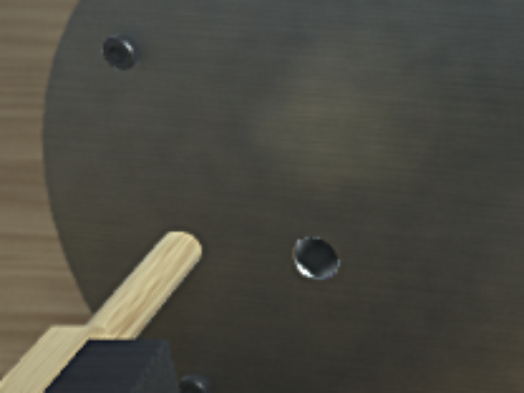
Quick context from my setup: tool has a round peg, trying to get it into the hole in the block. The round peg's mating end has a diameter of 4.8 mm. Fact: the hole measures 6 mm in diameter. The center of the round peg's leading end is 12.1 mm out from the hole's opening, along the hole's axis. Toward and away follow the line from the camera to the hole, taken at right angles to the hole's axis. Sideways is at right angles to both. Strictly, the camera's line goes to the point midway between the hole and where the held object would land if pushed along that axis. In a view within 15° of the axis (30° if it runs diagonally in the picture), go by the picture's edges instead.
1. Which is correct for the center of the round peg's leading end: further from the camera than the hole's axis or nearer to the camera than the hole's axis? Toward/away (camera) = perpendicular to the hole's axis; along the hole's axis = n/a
Further

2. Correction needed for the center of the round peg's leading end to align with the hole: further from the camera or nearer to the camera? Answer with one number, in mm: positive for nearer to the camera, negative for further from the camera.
2.0

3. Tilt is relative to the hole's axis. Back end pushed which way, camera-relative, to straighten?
Away from the camera.

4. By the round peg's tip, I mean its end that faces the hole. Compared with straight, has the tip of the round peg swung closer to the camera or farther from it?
farther

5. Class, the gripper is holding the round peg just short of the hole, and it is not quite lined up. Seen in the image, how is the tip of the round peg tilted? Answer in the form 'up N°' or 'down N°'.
up 8°
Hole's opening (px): (315, 258)
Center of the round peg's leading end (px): (181, 248)
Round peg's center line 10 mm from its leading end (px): (140, 296)
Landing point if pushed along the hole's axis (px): (239, 200)
